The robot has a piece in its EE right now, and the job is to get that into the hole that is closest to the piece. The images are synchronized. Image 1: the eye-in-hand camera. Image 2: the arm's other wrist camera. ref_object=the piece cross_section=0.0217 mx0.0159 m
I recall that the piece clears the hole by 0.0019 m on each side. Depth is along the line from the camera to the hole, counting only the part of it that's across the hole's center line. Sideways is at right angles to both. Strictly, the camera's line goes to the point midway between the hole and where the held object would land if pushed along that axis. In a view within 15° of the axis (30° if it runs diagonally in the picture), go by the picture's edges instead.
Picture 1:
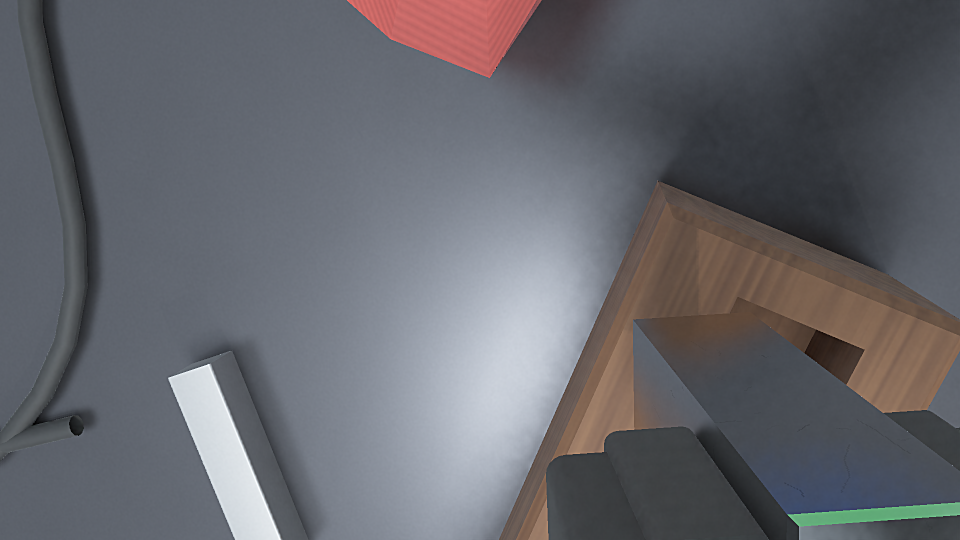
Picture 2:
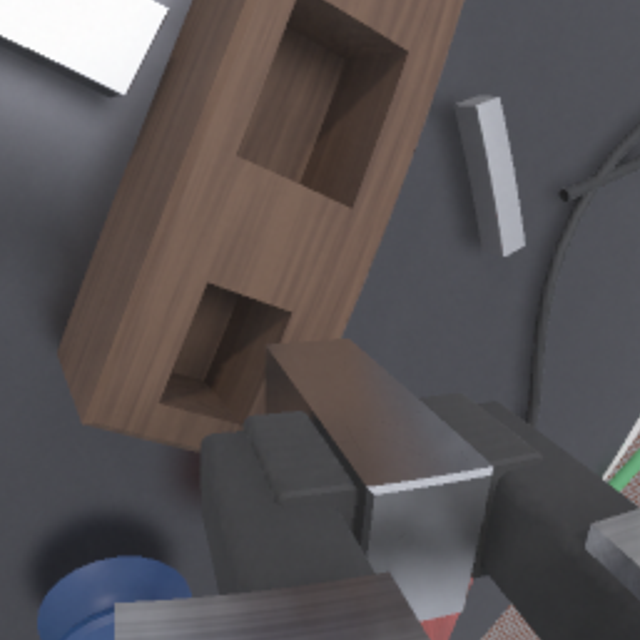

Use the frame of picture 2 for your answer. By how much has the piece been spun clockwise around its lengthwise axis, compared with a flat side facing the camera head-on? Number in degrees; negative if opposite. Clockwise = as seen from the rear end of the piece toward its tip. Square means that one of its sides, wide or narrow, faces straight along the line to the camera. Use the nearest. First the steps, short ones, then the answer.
Across its tip, its midline runs from (268, 398) to (342, 391)
Square to the camera, that would run from (274, 418) to (336, 371)
So it's rolled about 34° clockwise
=> 34

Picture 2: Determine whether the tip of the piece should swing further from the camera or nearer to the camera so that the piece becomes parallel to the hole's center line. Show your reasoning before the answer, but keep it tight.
Tip at (305, 395)
50 mm back along its center line: (411, 543)
If it were straight, that would be at (477, 539)
The difference has a component of 39.5 px nearer to the camera
At about 4.35 px/mm, that's 39.5 / 4.35 = 9.1 mm
Its rear end leans asin(9.1 / 50) = 10° that way, so its tip points further from the camera
=> Nearer

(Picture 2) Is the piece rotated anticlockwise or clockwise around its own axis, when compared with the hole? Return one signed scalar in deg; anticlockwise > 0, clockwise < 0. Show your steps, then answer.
Across its tip, its midline runs from (268, 398) to (342, 391)
Matched to the hole, that would run from (271, 383) to (338, 406)
So it's rolled about 24° anticlockwise
=> 24

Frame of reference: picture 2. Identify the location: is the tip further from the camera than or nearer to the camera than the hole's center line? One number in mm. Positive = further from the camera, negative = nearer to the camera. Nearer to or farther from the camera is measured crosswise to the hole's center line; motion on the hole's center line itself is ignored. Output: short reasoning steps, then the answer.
Picture 2: tip at (305, 395), hole at (226, 357)
Picture 1: tip at (690, 389), hole at (762, 398)
Let g be the gap along the axis, d the offset away from picture 2's camera, and s the offset downward in picture 2
s ≈ -4.5 mm
In picture 2 it looks 15.9 mm out along the axis: 0.49 g + 0.87 d + 0.03 s = 15.9
In picture 1 it looks -4.6 mm out along the axis: 0.35 g - 0.88 d - 0.33 s = -4.6
Solving: g = 12.0 mm, d = 11.7 mm
=> 11.7

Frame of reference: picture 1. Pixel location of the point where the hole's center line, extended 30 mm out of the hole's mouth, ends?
(802, 482)

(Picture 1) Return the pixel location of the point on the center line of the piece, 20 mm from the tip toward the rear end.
(739, 452)

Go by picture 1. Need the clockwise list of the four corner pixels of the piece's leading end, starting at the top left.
(636, 322), (743, 315), (741, 454), (638, 461)

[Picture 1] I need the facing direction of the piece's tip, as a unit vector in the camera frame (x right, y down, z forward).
[-0.04, -0.22, 0.98]

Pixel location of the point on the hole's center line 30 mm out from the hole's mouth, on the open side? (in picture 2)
(295, 422)

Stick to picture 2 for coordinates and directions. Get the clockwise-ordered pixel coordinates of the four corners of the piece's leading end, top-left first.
(268, 346), (344, 340), (339, 439), (267, 447)

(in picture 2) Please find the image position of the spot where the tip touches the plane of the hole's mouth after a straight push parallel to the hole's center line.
(279, 373)

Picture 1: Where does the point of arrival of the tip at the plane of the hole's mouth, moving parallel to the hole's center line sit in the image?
(684, 365)
